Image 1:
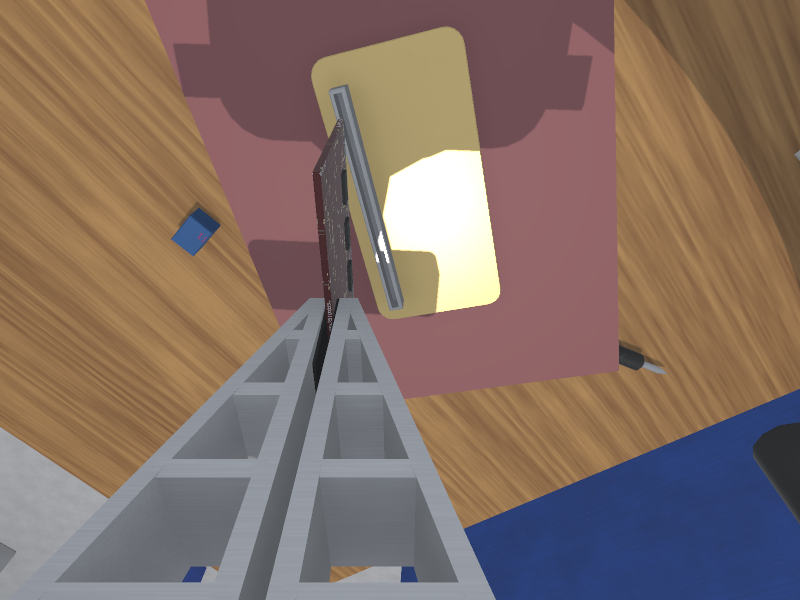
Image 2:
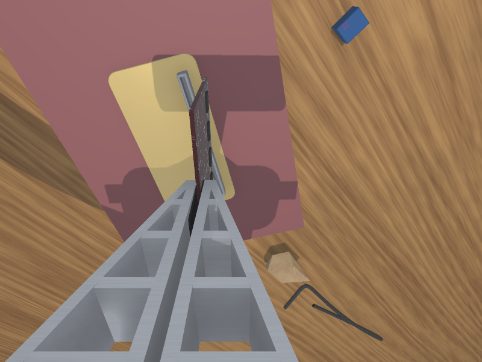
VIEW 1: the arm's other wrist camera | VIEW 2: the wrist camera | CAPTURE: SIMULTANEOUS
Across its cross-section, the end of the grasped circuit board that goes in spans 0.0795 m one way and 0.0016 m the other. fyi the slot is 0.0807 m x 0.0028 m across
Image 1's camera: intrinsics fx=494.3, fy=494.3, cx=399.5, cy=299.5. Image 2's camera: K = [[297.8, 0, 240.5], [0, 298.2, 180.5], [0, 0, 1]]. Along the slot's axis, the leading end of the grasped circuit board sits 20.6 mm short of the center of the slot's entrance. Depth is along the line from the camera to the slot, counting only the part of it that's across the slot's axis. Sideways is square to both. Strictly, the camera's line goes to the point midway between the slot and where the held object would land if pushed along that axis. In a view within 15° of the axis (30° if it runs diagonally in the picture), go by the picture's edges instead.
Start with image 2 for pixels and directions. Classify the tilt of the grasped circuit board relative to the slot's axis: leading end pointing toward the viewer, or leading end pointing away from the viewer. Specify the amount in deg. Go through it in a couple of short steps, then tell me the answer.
If it were straight, the grasped circuit board would be seen about 28° from end-on
It's seen about 27° from end-on
Its tail end leans 28 - 27 = 1° toward the viewer, so its leading end points away from the viewer
So: Away, 1 degree
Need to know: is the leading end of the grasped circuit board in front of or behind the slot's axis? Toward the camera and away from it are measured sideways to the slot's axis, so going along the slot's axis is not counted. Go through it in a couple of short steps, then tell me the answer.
Image 2: leading end at (210, 152), slot at (204, 143)
Image 1: leading end at (348, 246), slot at (369, 212)
Let g be the gap along the axis, d the offset away from image 2's camera, and s the offset to the right in image 2
s ≈ 4.0 mm
In image 2 it looks 4.8 mm out along the axis: 0.44 g + 0.9 d - 0.02 s = 4.8
In image 1 it looks 12.7 mm out along the axis: 0.37 g - 0.91 d + 0.2 s = 12.7
Solving: g = 20.7 mm, d = -4.7 mm
So: In front
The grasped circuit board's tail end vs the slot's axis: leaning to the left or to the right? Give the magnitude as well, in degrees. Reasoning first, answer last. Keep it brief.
Leading end at (210, 152)
20 mm back along its center line: (206, 171)
If it were straight, that would be at (209, 172)
The difference has a component of 2.8 px to the left
At about 2.06 px/mm, that's 2.8 / 2.06 = 1.4 mm
Its tail end leans asin(1.4 / 20) = 4° that way, so its leading end points to the right
So: Left, 4 degrees
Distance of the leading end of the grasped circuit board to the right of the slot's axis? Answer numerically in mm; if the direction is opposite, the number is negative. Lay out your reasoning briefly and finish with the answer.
Leading end at (210, 152), slot at (204, 143)
Gap along the axis ≈ 20.6 mm
Pushed straight in, it lands at (211, 136)
Its miss has a component of 6.6 px to the right
Scale that way ≈ 1.67 px/mm
Offset = 6.6 / 1.67 = 4.0 mm
So: 4.0
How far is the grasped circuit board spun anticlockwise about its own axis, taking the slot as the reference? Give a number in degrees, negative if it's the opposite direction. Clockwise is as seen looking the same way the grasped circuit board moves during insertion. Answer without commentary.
-13
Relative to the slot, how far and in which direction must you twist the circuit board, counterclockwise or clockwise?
Twist it 13° counterclockwise.
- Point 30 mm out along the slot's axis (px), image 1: (357, 246)
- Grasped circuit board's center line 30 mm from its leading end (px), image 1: (339, 294)
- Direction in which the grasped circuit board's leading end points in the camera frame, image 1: [0.00, -0.53, 0.85]
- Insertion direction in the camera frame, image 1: [0.07, -0.50, 0.86]
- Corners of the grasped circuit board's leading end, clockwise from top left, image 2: (204, 80), (207, 80), (215, 208), (212, 208)
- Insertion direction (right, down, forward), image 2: [-0.07, -0.55, 0.83]
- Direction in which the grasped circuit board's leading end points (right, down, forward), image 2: [0.00, -0.53, 0.85]
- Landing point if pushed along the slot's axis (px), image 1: (357, 223)
